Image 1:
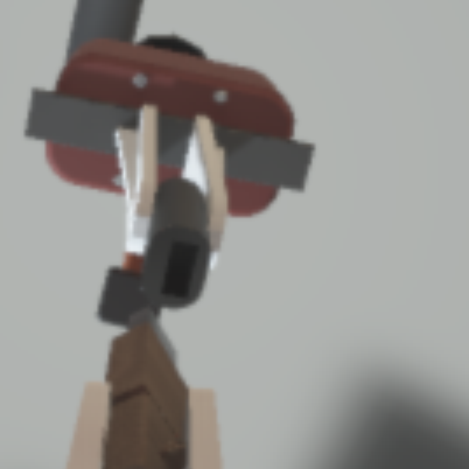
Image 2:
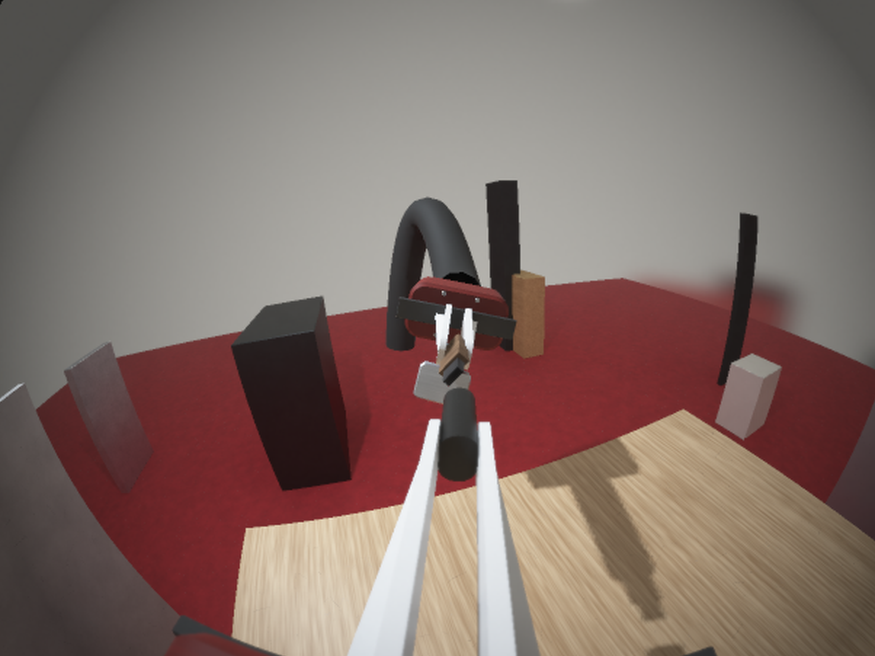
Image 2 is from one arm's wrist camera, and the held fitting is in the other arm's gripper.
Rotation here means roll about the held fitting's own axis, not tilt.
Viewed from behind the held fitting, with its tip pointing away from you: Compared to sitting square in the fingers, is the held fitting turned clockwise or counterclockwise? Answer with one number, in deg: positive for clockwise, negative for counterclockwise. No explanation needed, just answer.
-31

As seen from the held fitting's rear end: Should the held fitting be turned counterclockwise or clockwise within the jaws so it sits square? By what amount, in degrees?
Clockwise, 31°
